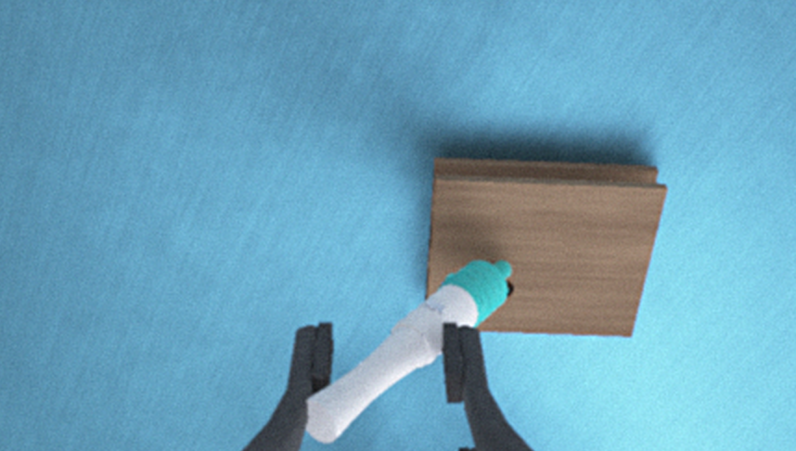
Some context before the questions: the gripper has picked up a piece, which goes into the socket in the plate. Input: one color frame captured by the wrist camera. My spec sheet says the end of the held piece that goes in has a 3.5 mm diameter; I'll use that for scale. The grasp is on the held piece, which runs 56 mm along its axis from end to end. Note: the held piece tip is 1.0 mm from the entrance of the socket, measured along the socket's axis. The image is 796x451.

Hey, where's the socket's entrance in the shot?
(503, 289)
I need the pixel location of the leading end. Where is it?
(503, 268)
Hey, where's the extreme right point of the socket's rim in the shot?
(514, 287)
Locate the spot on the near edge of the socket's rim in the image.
(502, 280)
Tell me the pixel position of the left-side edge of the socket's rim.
(493, 290)
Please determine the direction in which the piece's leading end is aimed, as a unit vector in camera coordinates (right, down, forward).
[0.58, -0.48, 0.66]
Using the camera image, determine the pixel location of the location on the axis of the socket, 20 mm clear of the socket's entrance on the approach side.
(513, 349)
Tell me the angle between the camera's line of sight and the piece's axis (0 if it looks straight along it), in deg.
39
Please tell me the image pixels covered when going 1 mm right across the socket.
5.2
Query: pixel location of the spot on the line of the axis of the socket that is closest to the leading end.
(504, 292)
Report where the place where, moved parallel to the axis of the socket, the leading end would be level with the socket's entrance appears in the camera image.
(503, 265)
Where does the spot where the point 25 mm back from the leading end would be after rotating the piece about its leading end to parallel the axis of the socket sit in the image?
(516, 345)
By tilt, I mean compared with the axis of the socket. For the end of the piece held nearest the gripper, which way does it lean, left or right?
left
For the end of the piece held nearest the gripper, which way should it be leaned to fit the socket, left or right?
right
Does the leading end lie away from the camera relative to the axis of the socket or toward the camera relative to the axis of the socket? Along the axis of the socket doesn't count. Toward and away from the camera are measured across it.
Toward
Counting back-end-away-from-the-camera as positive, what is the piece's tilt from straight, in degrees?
-9 degrees
